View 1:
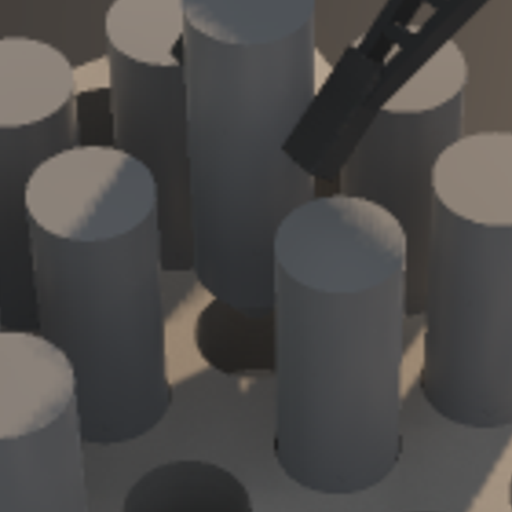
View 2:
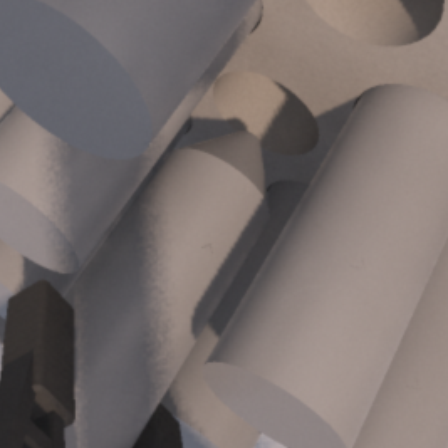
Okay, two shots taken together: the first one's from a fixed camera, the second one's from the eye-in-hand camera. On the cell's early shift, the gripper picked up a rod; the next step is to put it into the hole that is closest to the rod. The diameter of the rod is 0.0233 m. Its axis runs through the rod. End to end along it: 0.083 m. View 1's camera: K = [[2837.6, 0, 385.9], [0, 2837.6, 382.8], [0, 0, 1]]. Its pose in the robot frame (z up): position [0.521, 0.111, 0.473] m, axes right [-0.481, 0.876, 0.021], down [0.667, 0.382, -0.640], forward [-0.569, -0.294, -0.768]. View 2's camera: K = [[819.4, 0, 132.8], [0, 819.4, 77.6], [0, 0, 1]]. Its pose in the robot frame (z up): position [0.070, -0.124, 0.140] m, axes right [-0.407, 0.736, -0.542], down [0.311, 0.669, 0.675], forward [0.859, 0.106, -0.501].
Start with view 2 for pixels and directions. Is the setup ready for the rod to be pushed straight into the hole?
Yes. It's lined up and straight, so push it straight in.
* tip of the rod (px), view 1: (255, 310)
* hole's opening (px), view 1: (255, 332)
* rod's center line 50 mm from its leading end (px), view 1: (251, 130)
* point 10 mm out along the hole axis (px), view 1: (254, 298)
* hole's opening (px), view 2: (264, 114)
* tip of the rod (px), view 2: (249, 138)
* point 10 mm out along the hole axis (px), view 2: (241, 149)
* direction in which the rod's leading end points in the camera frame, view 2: [0.54, -0.68, 0.50]
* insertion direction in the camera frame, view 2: [0.54, -0.68, 0.50]
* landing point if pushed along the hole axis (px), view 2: (265, 115)
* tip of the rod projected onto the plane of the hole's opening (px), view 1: (256, 332)
